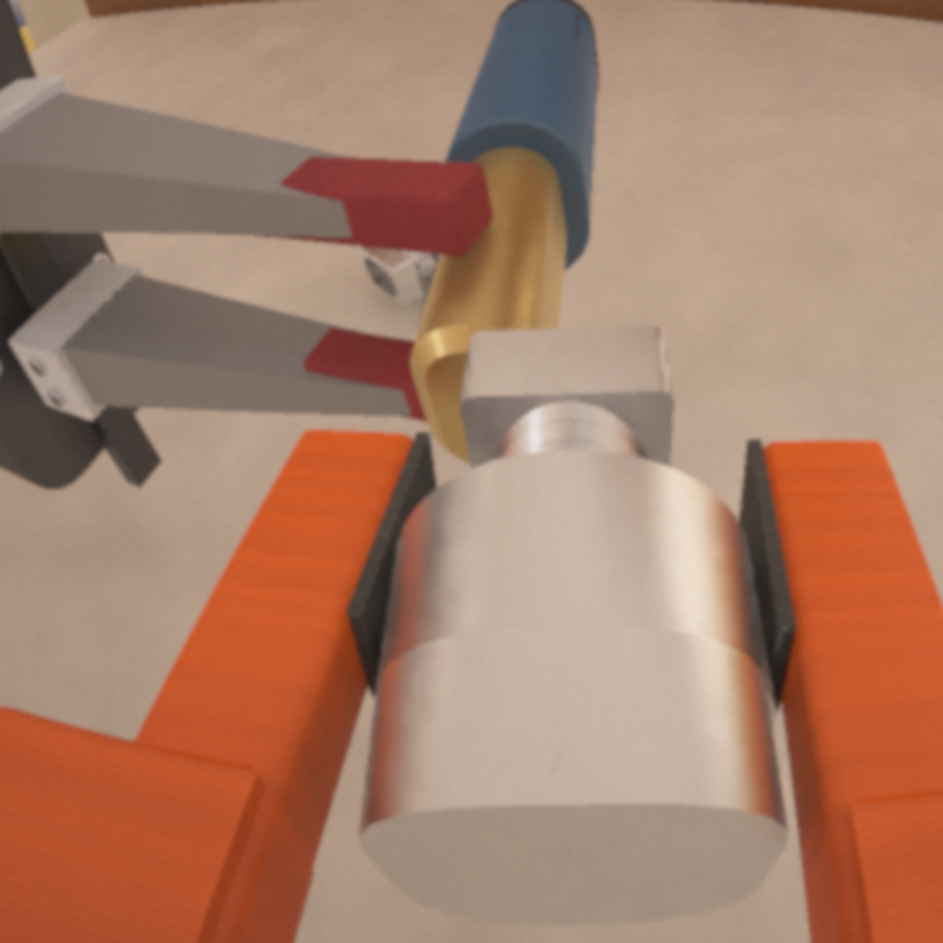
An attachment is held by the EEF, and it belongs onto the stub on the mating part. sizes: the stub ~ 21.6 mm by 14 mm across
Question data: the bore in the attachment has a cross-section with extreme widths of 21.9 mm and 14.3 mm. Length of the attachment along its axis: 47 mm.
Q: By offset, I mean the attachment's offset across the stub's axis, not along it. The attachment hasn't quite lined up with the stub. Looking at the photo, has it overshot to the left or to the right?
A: It has overshot to the right.
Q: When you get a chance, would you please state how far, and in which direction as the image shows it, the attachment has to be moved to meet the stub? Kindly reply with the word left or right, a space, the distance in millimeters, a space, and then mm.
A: left 9.9 mm
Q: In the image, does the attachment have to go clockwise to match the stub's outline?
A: No.
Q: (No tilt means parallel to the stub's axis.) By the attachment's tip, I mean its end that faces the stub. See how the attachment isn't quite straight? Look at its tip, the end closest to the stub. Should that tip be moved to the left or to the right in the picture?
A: Right
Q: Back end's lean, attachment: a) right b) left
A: a
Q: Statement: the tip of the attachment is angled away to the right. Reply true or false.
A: false
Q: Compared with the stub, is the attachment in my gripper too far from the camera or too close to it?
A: It's too close to the camera.
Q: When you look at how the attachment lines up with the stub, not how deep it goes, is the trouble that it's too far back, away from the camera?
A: No
